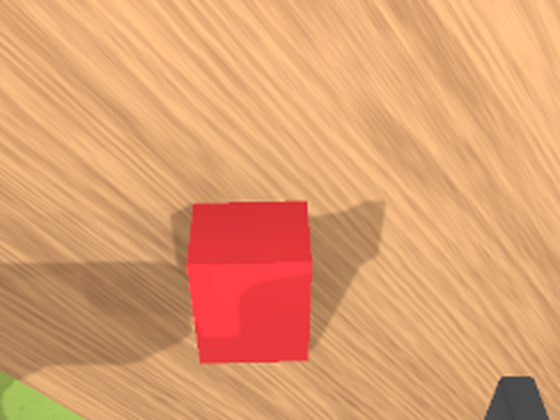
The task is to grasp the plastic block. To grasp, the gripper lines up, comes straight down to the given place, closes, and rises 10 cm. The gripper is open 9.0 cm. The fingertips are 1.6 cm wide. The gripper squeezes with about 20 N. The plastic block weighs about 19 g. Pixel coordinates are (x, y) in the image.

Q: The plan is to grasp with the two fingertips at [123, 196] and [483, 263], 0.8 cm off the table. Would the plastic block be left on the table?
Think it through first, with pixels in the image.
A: Way in: clear.
The fingers overlap it by 1.2 cm from their tips.
Width at the pads: 2.7 cm
Once gripped, the pads press on it head-on.
Weight: about 19 g
Center of mass: [252, 284], 1.7 cm horizontally from the middle of where it's gripped
The pads can hold that.
Answer: No
